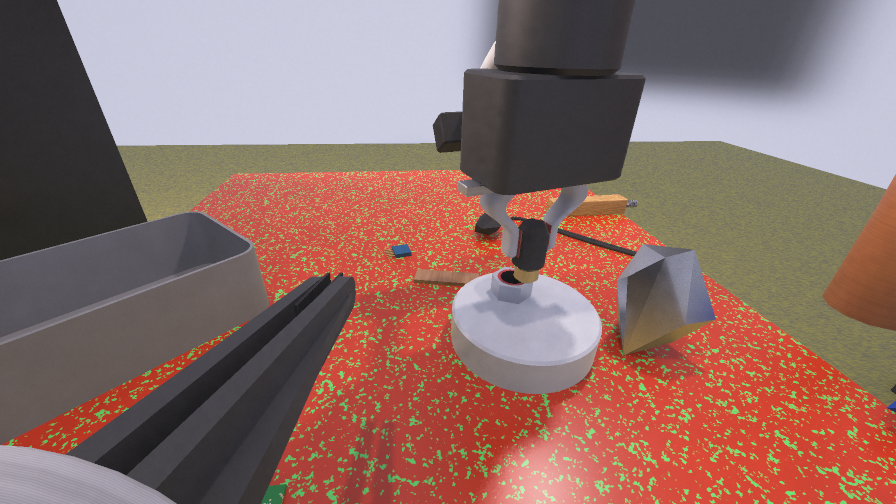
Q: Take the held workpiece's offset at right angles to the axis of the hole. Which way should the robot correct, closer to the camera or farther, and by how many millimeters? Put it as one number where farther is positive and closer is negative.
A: +9.3 mm
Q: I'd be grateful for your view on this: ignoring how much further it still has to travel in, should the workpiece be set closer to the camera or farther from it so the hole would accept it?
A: farther
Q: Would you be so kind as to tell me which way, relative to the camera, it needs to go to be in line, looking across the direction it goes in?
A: Away from the camera
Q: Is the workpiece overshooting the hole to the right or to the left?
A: right
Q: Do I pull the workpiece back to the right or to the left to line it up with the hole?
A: left
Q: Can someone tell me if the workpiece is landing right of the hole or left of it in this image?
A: It's landing right of it.
